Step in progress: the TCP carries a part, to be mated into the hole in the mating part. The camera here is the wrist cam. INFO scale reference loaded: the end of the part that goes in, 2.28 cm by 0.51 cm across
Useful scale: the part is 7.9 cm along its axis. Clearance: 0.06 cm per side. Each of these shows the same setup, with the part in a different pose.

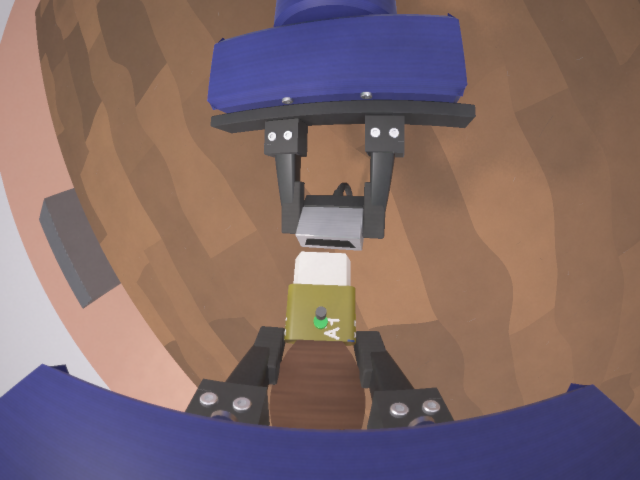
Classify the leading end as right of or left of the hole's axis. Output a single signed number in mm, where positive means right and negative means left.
-1
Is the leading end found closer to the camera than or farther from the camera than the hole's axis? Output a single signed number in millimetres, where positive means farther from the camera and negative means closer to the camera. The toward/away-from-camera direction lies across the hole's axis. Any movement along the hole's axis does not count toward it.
-8
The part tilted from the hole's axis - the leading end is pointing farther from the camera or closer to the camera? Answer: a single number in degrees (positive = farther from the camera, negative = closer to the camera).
1.8
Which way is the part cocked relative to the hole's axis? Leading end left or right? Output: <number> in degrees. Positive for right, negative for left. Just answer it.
-8.2

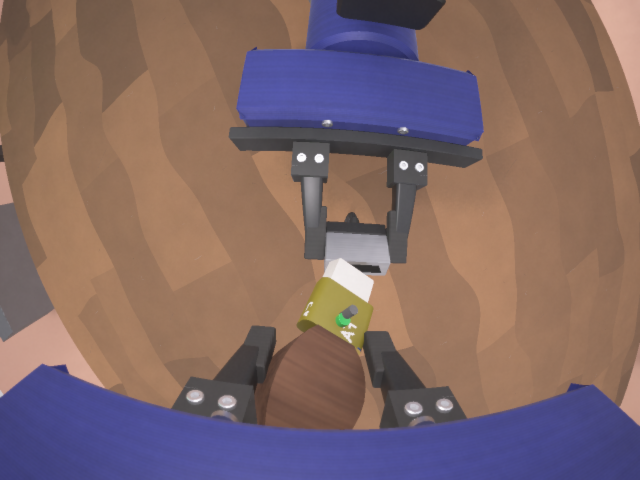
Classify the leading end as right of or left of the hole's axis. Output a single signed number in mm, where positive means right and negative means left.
-1
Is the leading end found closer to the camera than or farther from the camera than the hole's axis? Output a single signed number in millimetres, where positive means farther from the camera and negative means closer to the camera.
-3
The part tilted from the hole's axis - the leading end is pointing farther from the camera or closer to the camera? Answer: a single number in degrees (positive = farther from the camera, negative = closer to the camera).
12.4
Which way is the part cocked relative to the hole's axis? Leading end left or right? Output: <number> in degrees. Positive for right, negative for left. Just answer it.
16.0

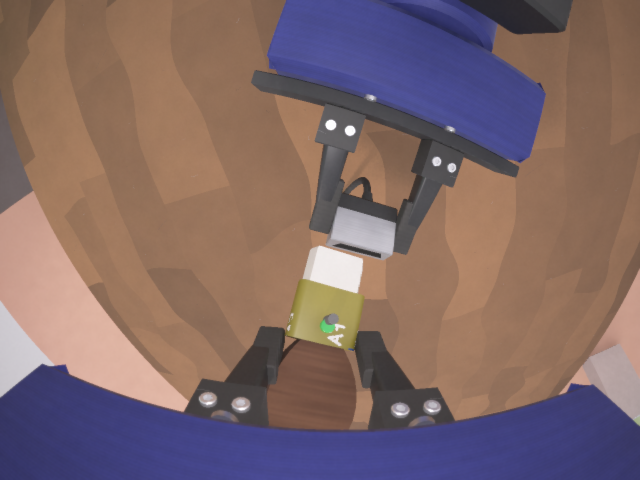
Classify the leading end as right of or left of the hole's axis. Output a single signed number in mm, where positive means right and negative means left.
-8
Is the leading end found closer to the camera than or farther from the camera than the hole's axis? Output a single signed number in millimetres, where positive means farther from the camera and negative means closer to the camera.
-16
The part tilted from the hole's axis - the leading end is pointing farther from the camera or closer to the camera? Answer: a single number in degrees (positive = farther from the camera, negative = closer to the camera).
4.2
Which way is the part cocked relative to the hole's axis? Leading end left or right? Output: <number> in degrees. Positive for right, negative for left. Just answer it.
1.3

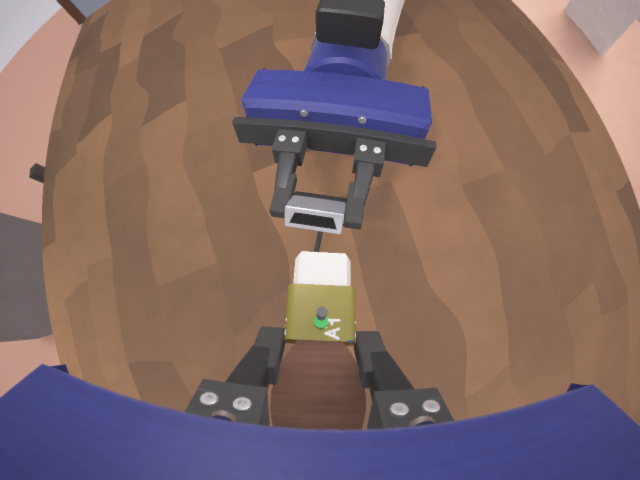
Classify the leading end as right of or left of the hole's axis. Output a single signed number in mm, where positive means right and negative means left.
9
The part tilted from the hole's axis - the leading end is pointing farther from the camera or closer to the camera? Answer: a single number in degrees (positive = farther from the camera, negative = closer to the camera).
-28.5
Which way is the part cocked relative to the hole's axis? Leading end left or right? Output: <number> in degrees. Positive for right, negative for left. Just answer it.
-12.9

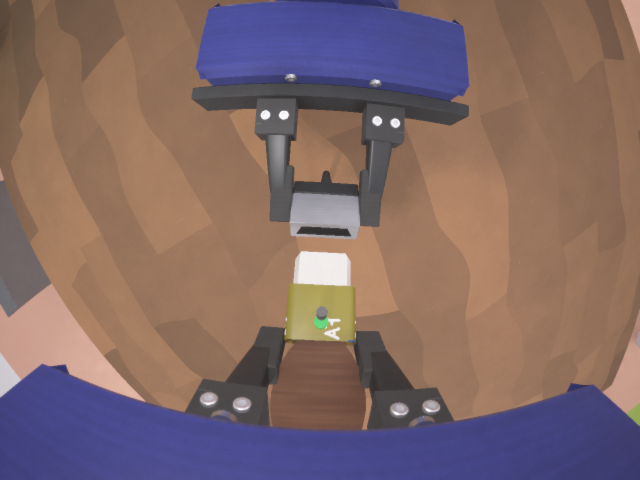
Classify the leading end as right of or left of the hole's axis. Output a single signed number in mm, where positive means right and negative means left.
0
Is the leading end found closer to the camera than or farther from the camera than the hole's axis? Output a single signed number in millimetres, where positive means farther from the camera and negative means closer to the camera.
0
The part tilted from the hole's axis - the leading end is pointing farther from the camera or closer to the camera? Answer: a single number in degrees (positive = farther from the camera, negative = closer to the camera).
0.0
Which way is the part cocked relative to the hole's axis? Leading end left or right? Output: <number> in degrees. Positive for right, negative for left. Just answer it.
0.0

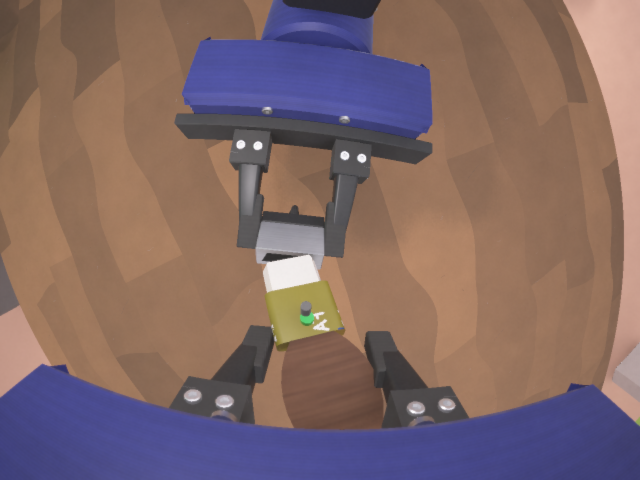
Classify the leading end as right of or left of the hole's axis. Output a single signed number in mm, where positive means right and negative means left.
0
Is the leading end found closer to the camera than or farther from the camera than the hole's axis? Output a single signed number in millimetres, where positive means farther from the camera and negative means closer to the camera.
-3
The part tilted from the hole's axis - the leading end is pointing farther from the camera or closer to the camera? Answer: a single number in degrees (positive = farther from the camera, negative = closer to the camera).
-0.7
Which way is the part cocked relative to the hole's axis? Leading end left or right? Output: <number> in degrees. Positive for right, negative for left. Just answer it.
-17.6

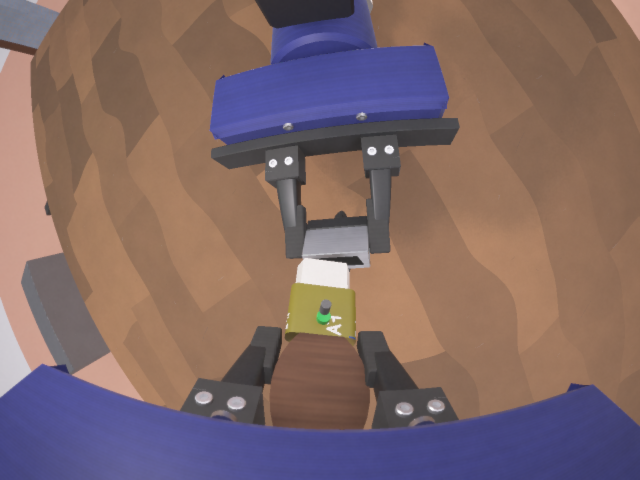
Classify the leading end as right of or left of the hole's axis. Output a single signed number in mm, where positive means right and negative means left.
-5
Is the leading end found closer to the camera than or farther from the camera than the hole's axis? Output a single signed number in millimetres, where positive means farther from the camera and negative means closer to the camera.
-2
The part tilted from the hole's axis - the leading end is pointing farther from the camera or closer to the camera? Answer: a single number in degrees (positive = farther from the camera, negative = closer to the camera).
0.0
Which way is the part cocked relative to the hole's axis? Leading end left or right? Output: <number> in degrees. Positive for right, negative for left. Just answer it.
-1.8
